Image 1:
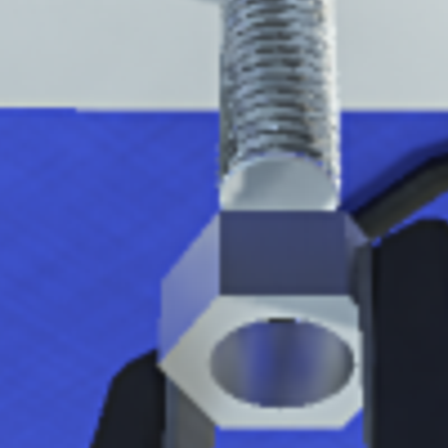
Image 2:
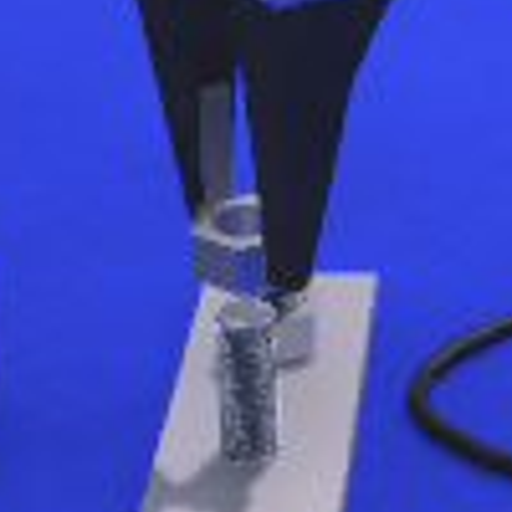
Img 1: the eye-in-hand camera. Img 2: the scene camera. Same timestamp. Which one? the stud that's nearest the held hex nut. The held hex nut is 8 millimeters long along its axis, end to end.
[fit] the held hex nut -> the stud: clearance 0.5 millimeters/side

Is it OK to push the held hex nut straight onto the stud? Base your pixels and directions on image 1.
Yes. It's lined up and straight, so guide it straight on.
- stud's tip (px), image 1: (279, 198)
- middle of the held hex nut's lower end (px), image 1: (281, 278)
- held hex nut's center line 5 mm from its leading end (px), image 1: (281, 328)
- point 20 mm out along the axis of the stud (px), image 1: (280, 398)
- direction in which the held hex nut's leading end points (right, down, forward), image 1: [-0.01, -0.80, 0.60]
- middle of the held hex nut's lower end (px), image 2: (246, 268)
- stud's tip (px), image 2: (246, 312)
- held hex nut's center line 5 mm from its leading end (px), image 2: (245, 240)
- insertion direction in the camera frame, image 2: [-0.02, 0.90, 0.44]
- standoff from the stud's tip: 8.2 mm
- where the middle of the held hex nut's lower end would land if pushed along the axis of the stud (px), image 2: (247, 312)
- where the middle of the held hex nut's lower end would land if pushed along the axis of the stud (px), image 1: (280, 200)
